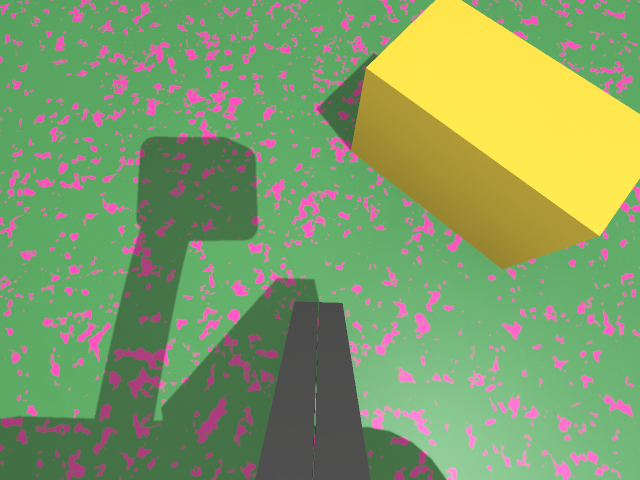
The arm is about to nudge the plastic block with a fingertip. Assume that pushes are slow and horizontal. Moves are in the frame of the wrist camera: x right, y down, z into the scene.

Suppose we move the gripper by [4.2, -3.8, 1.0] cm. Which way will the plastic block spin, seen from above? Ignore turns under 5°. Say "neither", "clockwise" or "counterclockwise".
counterclockwise
